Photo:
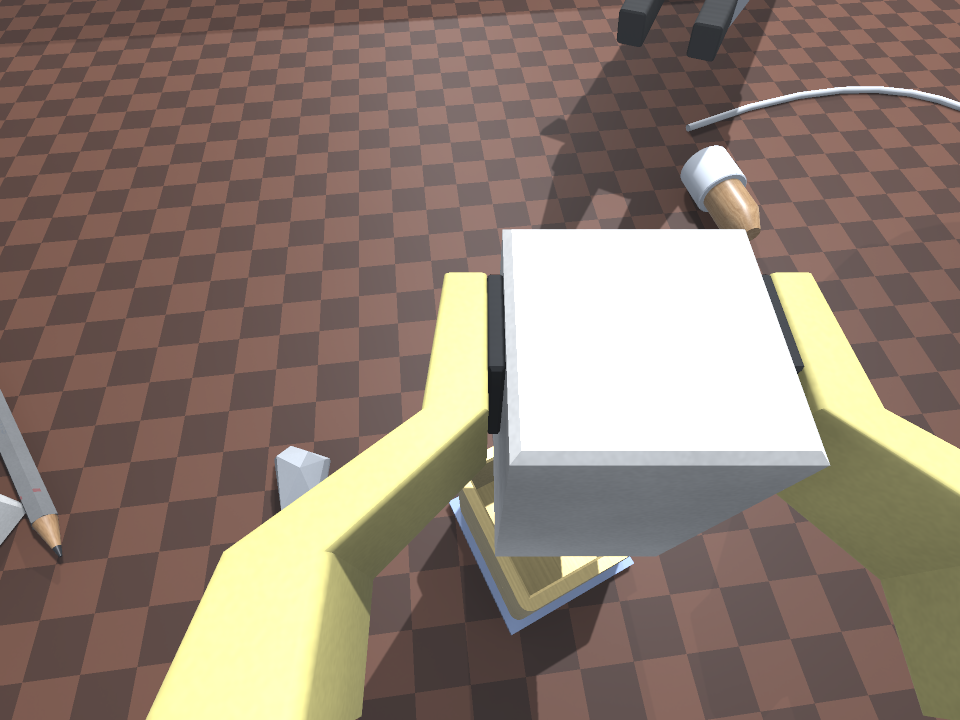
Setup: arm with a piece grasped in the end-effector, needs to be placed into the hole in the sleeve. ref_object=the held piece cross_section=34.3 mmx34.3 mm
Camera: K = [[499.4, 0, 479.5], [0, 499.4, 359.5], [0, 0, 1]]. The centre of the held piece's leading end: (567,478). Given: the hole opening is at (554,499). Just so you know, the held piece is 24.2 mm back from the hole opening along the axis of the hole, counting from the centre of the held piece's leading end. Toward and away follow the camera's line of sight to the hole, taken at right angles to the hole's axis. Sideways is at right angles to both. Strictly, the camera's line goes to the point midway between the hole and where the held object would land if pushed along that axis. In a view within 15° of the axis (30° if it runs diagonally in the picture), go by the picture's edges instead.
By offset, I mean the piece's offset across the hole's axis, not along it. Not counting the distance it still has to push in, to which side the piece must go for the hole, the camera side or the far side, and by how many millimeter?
To the far side, 1.3 mm.

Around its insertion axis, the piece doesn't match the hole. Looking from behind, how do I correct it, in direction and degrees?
Counter-clockwise by 27°

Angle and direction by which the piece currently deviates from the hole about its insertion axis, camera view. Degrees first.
27° clockwise
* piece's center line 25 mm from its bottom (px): (587,440)
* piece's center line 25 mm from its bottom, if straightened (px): (587,440)
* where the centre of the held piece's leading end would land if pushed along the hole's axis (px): (554,504)
